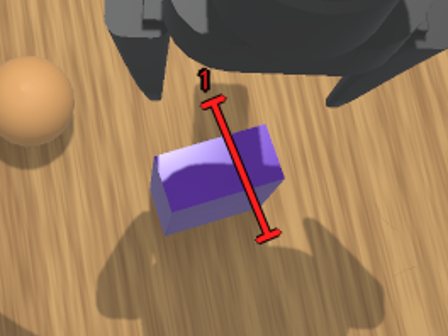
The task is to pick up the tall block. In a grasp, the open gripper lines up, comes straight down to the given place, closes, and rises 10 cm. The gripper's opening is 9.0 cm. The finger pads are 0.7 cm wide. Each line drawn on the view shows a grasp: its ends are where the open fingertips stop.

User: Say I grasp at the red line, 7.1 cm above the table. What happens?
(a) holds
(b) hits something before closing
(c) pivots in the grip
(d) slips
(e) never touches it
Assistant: a
